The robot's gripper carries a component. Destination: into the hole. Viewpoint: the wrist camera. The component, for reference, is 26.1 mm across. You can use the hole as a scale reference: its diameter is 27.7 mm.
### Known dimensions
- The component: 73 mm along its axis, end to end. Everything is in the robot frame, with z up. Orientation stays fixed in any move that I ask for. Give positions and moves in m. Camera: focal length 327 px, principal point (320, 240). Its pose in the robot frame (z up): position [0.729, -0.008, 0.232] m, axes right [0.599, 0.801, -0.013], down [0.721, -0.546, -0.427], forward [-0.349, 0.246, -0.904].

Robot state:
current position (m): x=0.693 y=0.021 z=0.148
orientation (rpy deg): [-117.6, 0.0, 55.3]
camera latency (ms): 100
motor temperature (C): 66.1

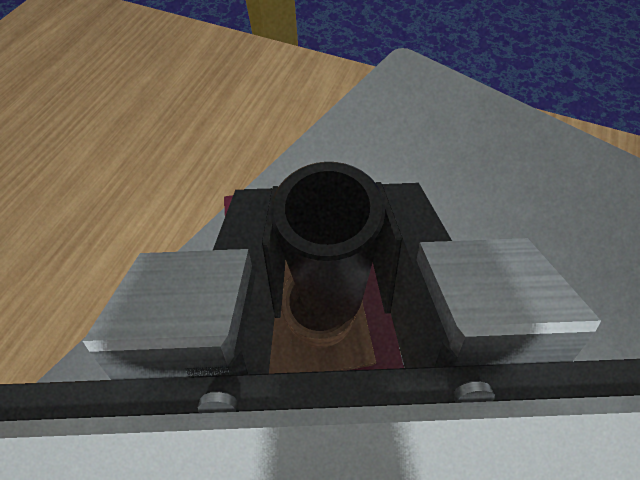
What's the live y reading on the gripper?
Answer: 0.021
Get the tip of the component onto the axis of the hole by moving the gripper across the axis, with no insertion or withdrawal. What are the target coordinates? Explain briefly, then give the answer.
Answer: Now at x=0.693 y=0.021 z=0.148
Move by x=-0.003 y=-0.004 z=0.000
x: 0.693 - 0.003 = 0.690
y: 0.021 - 0.004 = 0.017
z: 0.148 + 0.000 = 0.148
Final answer: x=0.690 y=0.017 z=0.148
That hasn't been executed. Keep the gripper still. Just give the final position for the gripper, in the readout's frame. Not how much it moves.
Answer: x=0.693 y=0.021 z=0.148
